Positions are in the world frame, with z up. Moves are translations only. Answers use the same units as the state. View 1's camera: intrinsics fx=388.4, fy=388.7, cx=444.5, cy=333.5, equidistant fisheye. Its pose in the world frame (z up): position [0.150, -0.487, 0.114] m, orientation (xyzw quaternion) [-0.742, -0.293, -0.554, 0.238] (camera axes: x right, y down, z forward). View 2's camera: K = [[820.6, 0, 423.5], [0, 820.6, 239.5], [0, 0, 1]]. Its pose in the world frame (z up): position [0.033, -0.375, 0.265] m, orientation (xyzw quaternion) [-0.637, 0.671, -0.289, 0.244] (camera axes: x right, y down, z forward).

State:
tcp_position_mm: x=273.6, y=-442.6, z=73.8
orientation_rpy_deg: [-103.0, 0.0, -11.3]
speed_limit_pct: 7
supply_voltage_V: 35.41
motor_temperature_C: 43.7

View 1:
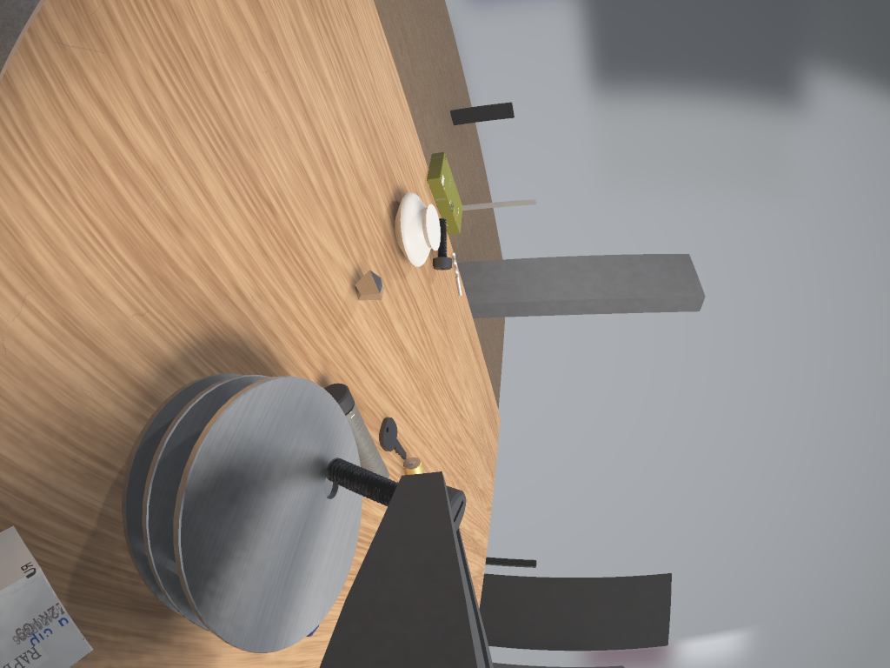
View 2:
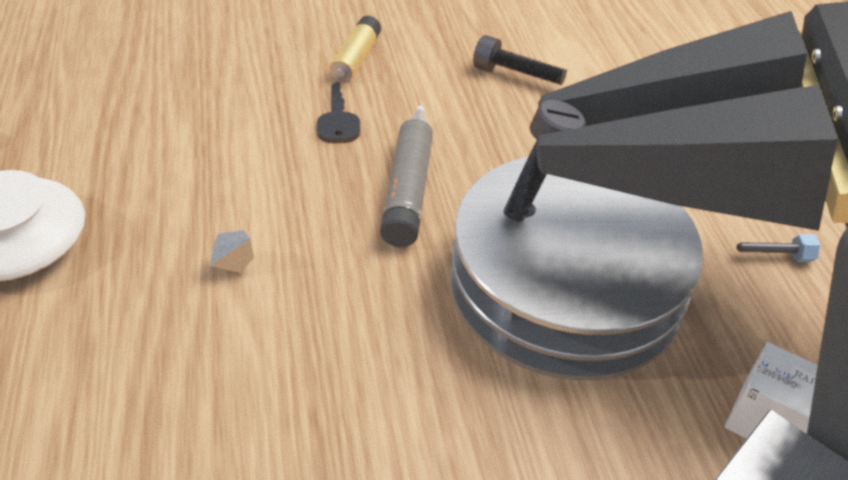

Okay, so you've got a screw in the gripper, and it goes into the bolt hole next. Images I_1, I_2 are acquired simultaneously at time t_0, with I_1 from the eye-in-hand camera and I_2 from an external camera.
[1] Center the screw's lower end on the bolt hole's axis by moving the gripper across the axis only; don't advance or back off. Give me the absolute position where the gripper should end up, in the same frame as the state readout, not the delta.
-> x=279.2, y=-447.7, z=73.8

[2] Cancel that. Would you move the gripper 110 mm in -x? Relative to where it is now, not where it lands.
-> x=-110.0, y=0.0, z=0.0
